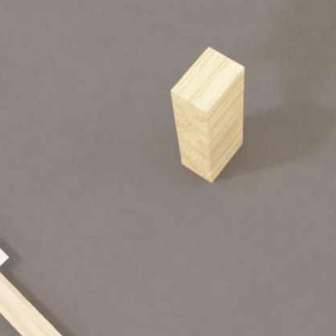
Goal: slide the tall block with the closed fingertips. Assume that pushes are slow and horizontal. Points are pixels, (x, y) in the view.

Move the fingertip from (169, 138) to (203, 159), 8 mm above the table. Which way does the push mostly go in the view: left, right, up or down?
right

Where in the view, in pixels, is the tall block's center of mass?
(210, 119)

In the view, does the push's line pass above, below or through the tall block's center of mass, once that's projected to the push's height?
Below it

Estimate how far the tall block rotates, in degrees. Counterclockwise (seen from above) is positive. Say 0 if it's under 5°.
36
